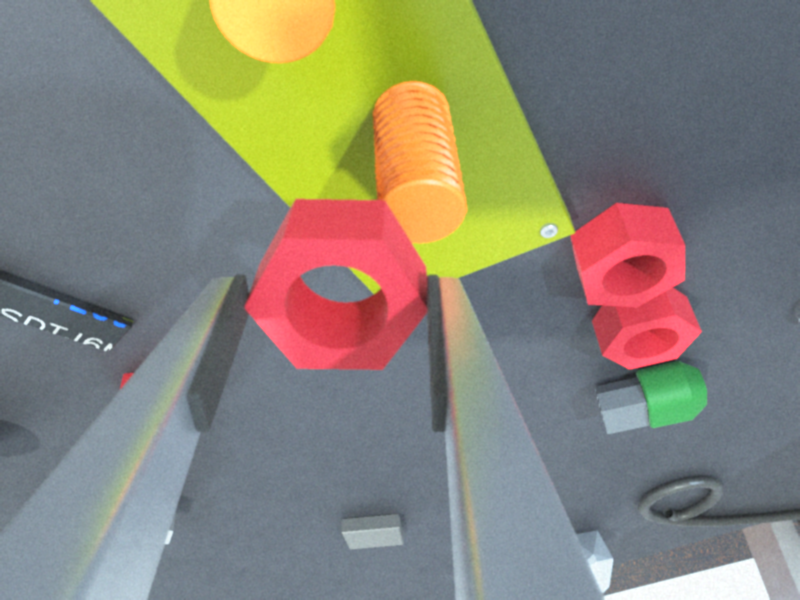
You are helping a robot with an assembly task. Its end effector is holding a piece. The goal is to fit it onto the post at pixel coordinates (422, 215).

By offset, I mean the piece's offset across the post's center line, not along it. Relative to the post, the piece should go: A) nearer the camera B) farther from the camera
A
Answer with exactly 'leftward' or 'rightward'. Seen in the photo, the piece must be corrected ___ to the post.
rightward
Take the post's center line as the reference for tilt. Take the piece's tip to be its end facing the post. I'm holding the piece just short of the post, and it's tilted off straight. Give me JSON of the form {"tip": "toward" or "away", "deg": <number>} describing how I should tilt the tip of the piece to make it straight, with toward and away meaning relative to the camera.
{"tip": "toward", "deg": 17}
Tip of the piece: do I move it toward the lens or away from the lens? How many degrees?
Toward the lens, 17°
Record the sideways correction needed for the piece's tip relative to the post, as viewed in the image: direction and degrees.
Left, 3°
